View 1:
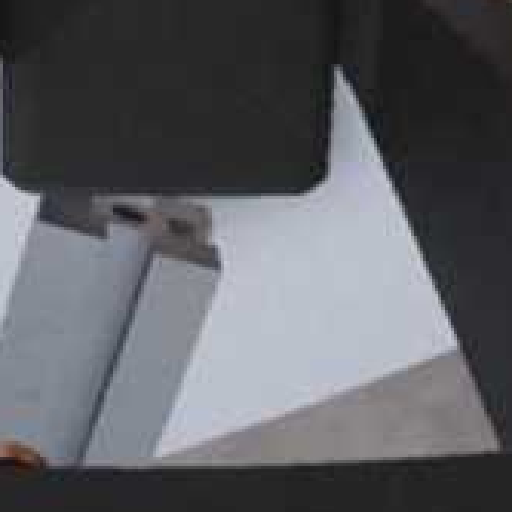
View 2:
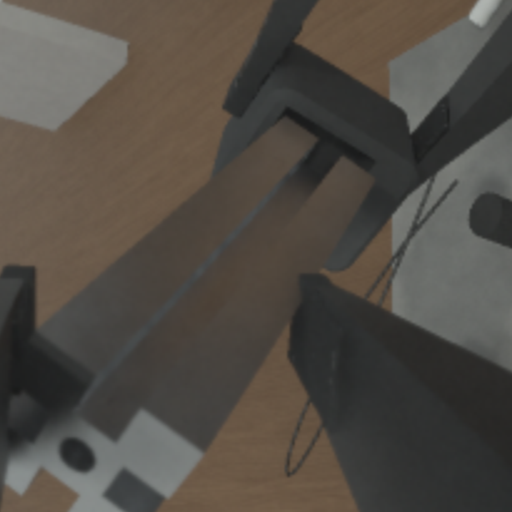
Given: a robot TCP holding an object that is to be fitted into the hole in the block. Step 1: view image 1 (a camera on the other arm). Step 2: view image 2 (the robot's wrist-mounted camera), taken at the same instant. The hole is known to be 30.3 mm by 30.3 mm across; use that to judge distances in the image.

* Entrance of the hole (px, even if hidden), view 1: (131, 159)
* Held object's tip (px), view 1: (130, 214)
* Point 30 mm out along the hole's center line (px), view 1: (126, 321)
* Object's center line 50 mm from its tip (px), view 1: (49, 455)
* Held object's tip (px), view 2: (302, 189)
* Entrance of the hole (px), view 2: (303, 173)
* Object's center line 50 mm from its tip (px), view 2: (249, 253)
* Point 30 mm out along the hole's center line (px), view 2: (299, 224)
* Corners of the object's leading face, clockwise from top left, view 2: (285, 115), (376, 178), (318, 259), (232, 199)
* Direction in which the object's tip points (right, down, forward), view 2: [0.43, -0.40, 0.81]
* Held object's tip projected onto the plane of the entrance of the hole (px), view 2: (303, 173)
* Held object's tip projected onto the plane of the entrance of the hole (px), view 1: (131, 159)
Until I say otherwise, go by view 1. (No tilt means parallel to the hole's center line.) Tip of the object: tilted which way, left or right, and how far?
15.2° to the right
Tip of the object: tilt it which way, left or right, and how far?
15.2° to the left
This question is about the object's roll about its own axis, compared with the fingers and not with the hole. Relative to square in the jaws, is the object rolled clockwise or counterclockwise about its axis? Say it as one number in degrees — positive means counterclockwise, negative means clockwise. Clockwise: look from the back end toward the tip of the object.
-25.7
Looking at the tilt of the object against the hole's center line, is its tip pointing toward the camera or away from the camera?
Away
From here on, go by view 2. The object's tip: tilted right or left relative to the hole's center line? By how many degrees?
Right, 12.7°
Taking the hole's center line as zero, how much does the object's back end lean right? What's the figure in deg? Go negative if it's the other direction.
-12.7
